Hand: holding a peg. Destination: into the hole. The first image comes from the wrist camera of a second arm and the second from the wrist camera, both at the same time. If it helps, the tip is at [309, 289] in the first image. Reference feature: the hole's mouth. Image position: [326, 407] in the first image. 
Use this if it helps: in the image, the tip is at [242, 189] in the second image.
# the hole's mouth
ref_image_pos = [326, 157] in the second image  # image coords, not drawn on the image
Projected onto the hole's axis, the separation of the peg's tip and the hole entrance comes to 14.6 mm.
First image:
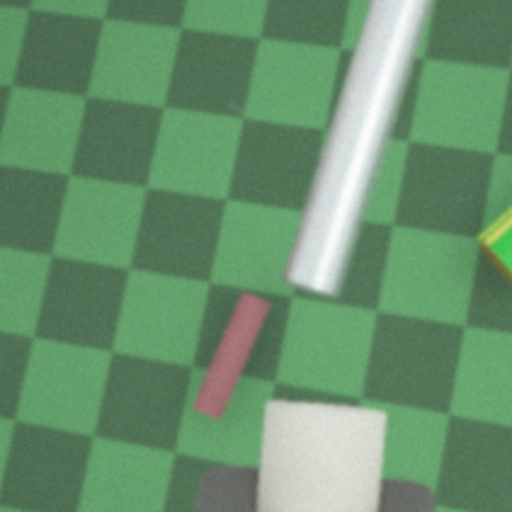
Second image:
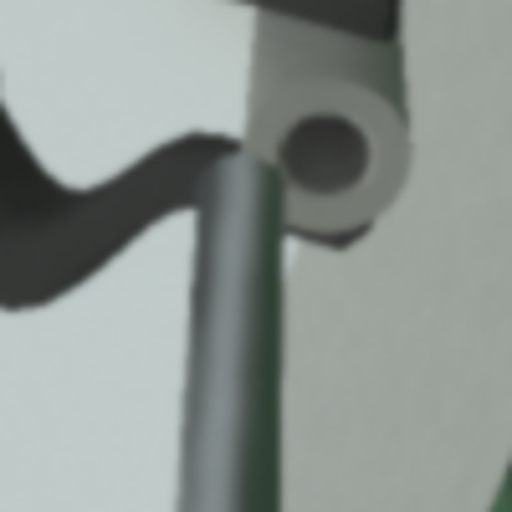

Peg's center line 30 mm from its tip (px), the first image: [382, 62]
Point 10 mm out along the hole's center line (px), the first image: [333, 331]
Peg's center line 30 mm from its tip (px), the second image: [230, 452]
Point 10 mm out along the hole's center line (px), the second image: [325, 207]
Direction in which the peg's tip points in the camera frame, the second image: [0.00, -0.68, 0.73]
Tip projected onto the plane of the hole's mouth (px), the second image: [248, 116]
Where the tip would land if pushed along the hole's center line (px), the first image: [298, 408]
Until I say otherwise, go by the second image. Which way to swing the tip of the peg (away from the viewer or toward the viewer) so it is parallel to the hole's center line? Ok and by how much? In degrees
Away, 13°
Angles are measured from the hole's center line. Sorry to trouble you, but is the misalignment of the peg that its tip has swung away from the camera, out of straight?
No
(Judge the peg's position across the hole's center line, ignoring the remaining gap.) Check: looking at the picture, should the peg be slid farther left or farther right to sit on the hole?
Farther right
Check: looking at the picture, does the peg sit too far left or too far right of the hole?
Too far left
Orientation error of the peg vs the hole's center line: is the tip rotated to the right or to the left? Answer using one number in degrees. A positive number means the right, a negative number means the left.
-1
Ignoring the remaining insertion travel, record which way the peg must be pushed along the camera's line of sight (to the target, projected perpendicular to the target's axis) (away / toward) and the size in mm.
Away, 3.7 mm
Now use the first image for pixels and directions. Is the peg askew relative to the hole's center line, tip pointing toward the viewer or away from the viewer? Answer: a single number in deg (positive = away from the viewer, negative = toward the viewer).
-2
